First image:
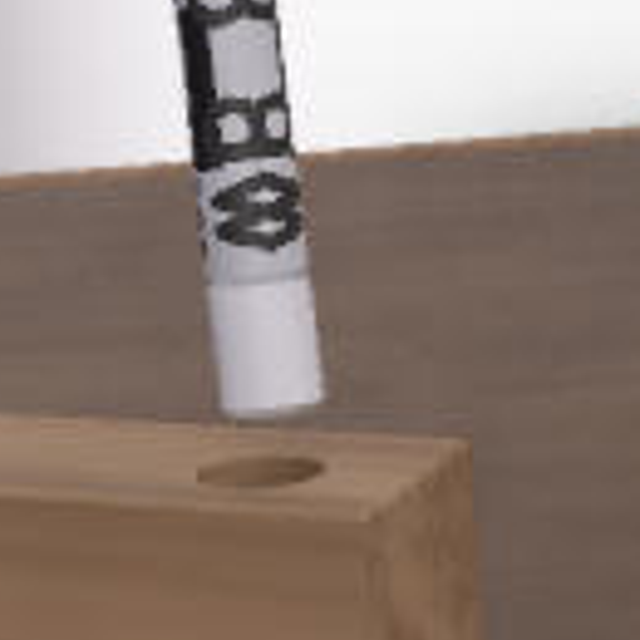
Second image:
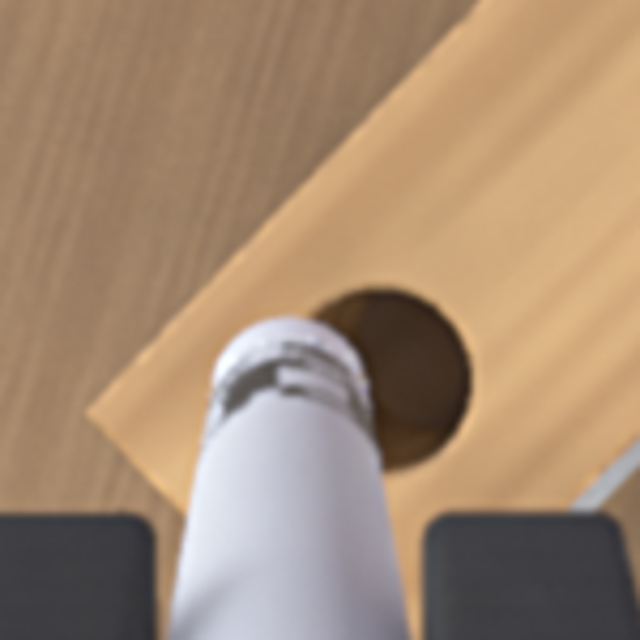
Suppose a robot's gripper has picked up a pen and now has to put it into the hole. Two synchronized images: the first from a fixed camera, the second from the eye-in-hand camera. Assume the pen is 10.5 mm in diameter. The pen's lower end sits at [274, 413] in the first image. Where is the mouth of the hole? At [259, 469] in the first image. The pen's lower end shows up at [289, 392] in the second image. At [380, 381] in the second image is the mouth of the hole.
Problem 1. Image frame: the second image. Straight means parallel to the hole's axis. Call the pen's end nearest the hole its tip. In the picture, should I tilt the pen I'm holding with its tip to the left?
No
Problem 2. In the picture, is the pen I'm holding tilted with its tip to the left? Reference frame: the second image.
Yes
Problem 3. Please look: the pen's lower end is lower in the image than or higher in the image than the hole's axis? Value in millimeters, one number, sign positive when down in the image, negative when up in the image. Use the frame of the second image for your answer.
0.2
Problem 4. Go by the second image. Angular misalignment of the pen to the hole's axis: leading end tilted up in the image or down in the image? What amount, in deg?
0.9 deg up
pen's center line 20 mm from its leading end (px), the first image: [251, 220]
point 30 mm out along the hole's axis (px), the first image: [239, 189]
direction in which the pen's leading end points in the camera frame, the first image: [0.12, 0.99, 0.01]
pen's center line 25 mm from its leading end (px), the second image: [289, 439]
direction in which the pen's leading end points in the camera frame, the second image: [0.02, -0.18, 0.98]
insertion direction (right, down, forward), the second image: [0.20, -0.16, 0.97]
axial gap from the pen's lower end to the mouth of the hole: 7.2 mm
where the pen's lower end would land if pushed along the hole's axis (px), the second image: [308, 382]
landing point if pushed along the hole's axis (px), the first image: [278, 481]
